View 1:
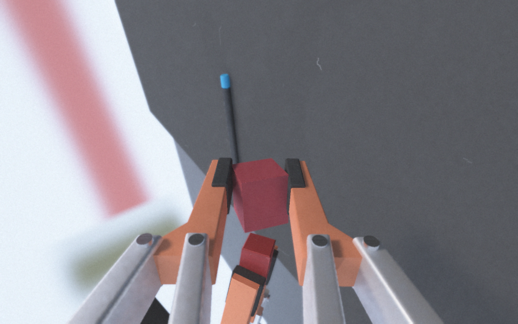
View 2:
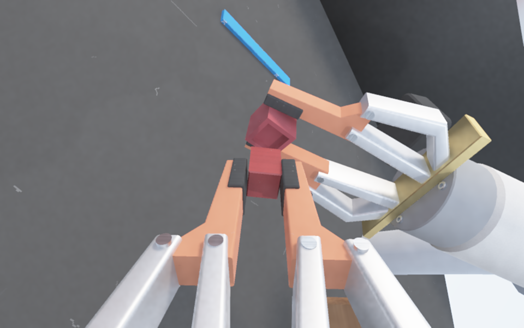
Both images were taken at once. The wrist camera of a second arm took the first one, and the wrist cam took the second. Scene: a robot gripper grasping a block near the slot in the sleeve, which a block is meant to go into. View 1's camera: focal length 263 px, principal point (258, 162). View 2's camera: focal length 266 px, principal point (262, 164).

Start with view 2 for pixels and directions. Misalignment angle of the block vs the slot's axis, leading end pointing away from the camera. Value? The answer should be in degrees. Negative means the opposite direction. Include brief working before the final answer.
Leading end at (264, 159)
20 mm back along its center line: (263, 184)
If it were straight, that would be at (259, 189)
The difference has a component of 5.1 px toward the camera
At about 1.46 px/mm, that's 5.1 / 1.46 = 3.5 mm
Its tail end leans asin(3.5 / 20) = 10° that way, so its leading end points away from the camera
So: 10

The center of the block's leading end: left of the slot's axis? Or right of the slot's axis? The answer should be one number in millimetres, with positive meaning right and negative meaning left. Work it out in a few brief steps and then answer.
Leading end at (264, 159), slot at (270, 139)
Gap along the axis ≈ 18.2 mm
Pushed straight in, it lands at (267, 137)
Its miss has a component of 2.9 px left
Scale that way ≈ 1.79 px/mm
Offset = 2.9 / 1.79 = 1.6 mm
So: -1.6

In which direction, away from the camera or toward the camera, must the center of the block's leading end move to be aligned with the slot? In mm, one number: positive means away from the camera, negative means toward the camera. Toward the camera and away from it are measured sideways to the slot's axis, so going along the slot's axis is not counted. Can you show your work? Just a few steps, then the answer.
View 2: leading end at (264, 159), slot at (270, 139)
View 1: leading end at (259, 243), slot at (259, 215)
Let g be the gap along the axis, d the offset away from view 2's camera, and s the offset to the right in view 2
s ≈ -1.6 mm
In view 2 it looks 10.5 mm out along the axis: 0.63 g + 0.78 d + 0.01 s = 10.5
In view 1 it looks -0.7 mm across the axis (right is positive): 0.96 d - 0.28 s = -0.7
Solving: g = 18.2 mm, d = -1.2 mm
So: 1.2

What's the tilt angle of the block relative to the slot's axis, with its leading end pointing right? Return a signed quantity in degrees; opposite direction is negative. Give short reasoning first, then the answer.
Leading end at (264, 159)
20 mm back along its center line: (263, 184)
If it were straight, that would be at (259, 189)
The difference has a component of 3.0 px right
At about 2.23 px/mm, that's 3.0 / 2.23 = 1.3 mm
Its tail end leans asin(1.3 / 20) = 4° that way, so its leading end points left
So: -4

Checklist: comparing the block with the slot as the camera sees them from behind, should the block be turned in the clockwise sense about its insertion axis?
Yes

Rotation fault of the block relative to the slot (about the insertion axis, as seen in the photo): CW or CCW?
CCW

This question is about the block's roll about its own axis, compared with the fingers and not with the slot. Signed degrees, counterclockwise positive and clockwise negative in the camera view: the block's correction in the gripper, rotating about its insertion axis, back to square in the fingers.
6°
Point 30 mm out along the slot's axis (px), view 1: (261, 264)
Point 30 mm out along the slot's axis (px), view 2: (264, 178)
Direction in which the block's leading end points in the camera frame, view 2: [0.02, -0.56, 0.82]
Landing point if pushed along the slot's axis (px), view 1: (258, 213)
